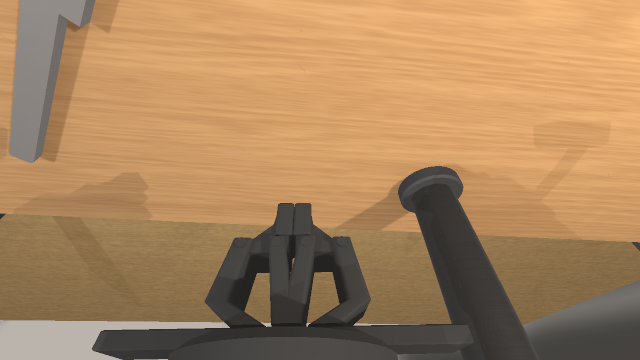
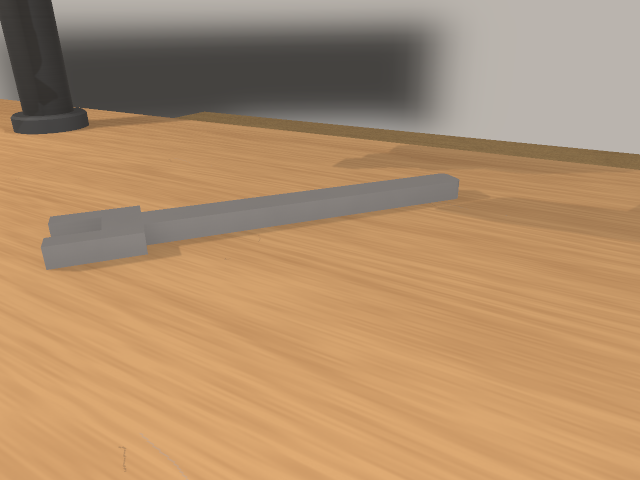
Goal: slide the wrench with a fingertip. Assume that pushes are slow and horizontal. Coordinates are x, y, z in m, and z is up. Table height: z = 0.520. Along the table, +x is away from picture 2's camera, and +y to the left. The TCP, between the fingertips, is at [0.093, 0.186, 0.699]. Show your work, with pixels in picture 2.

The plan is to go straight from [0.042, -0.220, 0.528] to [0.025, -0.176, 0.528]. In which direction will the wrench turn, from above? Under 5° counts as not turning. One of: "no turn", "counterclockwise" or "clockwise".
Center of mass: [258, 212]
Path: [496, 177] to [445, 184]
Looking along the push, its line passes 0.001 m left of the center of mass.
That leaves almost no lever to turn it.
Answer: no turn
